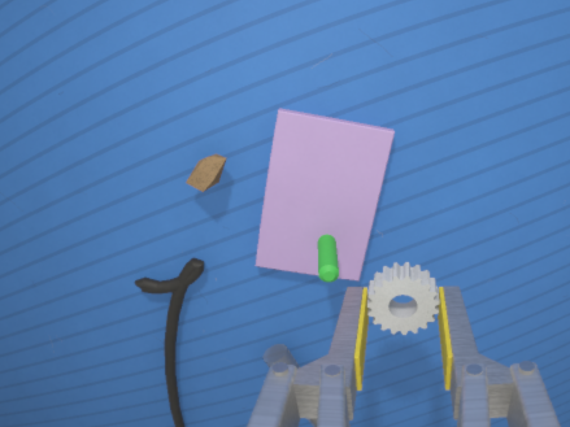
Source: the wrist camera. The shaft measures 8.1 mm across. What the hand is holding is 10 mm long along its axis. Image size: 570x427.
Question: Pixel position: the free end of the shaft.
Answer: (329, 276)
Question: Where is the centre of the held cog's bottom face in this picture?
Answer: (402, 291)
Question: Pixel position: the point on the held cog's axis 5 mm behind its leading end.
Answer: (403, 299)
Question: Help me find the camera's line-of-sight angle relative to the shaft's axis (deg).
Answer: 32
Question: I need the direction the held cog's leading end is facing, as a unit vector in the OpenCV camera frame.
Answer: [0.03, -0.32, 0.95]
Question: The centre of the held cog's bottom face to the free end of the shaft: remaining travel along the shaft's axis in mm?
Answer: 7 mm
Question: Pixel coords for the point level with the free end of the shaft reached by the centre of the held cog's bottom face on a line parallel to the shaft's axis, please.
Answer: (399, 282)
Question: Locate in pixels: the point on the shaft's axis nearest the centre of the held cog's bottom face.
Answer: (329, 286)
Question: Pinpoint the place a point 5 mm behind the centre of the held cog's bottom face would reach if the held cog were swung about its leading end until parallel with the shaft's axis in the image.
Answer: (405, 299)
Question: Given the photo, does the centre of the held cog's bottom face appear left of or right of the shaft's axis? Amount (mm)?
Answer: 27 mm right
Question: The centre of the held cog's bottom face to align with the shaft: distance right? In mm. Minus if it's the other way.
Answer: -27
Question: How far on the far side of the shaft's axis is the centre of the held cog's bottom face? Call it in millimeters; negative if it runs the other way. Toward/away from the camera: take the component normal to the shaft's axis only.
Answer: 9
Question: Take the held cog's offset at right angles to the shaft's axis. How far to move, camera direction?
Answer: 9 mm toward the camera.
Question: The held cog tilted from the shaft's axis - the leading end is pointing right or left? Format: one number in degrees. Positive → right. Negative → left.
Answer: 10
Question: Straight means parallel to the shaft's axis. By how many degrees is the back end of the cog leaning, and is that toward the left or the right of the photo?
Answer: 10°, toward the left.
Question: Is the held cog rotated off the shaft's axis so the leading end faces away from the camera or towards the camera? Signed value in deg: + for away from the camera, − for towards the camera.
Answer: 2
